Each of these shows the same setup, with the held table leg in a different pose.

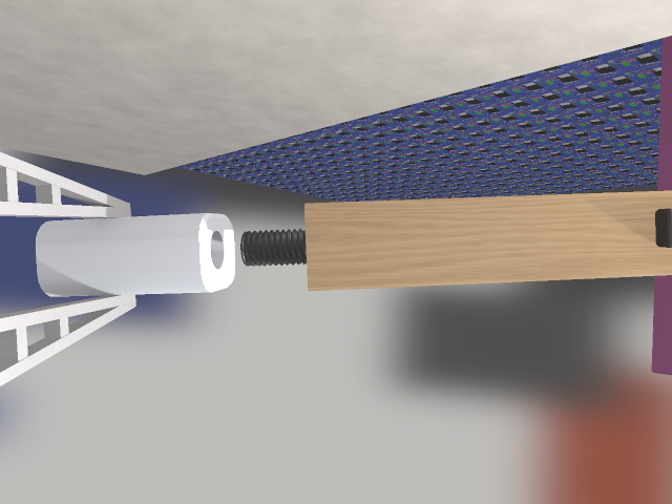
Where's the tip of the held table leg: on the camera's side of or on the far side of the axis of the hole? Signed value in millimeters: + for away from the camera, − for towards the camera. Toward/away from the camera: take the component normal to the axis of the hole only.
0.0
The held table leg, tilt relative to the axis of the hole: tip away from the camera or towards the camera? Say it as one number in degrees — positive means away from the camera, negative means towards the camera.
0.0
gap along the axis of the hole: 8.2 mm

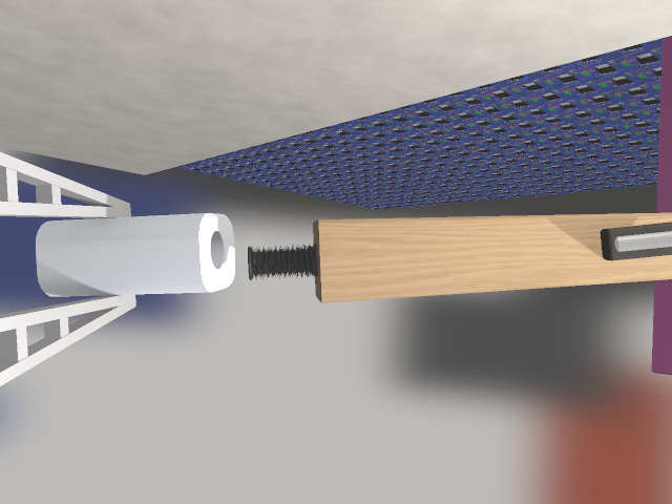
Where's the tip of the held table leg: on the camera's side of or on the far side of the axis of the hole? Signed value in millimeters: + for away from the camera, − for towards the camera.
2.8
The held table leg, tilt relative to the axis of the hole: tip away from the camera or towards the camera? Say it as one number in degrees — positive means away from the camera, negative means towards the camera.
-14.7
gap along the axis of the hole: 8.0 mm
